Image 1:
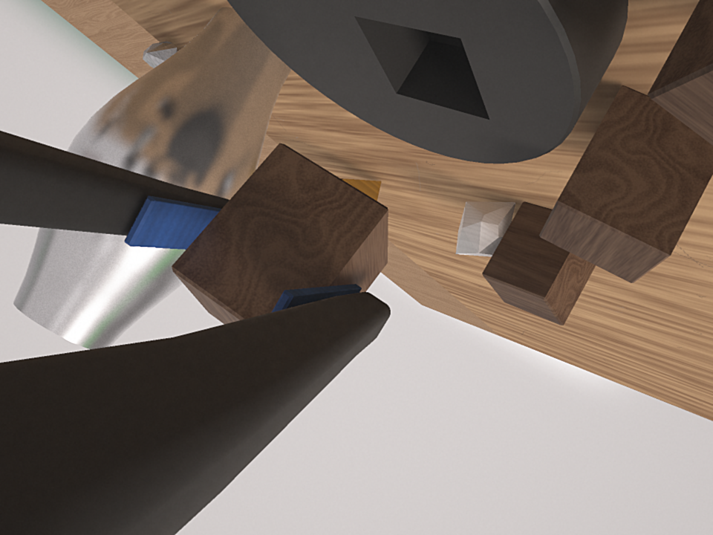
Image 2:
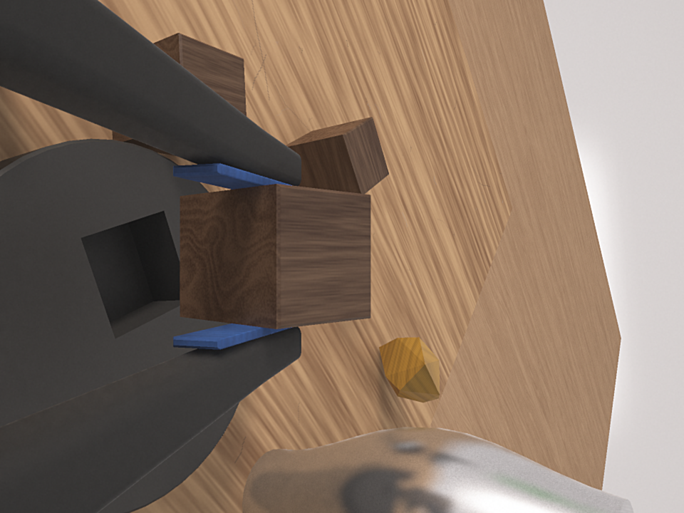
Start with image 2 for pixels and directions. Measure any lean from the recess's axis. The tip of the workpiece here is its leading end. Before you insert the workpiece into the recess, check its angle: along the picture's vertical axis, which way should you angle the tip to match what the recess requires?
Down
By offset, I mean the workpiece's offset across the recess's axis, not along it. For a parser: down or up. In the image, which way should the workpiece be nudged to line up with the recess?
down
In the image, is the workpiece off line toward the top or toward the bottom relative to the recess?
Toward the top
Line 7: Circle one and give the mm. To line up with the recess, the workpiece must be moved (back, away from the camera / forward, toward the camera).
Back, away from the camera, 5.7 mm
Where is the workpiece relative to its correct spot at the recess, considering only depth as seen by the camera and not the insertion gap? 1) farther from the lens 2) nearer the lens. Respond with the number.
2
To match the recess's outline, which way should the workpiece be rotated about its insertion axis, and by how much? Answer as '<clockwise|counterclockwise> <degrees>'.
counterclockwise 18.5
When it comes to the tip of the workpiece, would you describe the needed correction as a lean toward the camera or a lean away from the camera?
Toward
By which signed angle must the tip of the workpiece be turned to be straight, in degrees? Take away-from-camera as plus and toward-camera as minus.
-9.2°
